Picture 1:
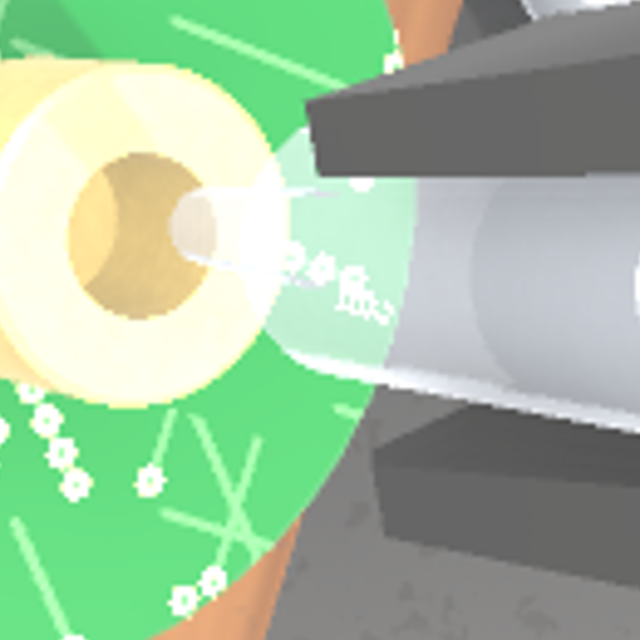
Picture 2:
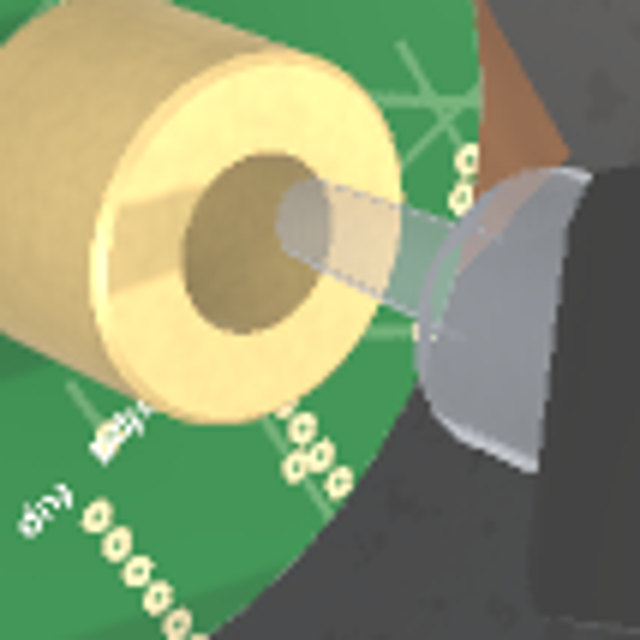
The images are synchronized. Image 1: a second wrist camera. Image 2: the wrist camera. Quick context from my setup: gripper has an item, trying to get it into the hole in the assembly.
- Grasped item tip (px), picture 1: (203, 225)
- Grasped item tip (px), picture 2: (309, 217)
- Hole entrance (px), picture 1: (142, 236)
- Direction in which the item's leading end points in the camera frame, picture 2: [-0.64, -0.29, 0.71]

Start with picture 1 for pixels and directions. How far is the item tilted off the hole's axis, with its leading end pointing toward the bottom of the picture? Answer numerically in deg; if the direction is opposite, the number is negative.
0.7

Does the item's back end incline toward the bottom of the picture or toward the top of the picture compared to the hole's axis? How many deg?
Up, 0.7 degrees

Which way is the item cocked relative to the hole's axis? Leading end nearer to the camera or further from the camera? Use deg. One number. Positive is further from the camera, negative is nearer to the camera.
0.2
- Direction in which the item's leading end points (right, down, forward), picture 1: [-0.48, -0.07, 0.88]
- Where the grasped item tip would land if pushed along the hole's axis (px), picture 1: (175, 221)

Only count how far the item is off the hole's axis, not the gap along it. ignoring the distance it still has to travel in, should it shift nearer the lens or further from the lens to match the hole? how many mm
nearer the lens, 1.4 mm

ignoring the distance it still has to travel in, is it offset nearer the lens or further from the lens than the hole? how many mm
further from the lens, 1.4 mm
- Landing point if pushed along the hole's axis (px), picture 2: (268, 201)
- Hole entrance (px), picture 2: (258, 243)
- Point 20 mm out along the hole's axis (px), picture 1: (387, 274)
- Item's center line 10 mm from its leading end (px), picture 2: (482, 289)
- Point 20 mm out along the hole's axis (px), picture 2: (616, 398)

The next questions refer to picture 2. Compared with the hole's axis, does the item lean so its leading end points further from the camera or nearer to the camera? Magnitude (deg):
Further, 0.7 degrees
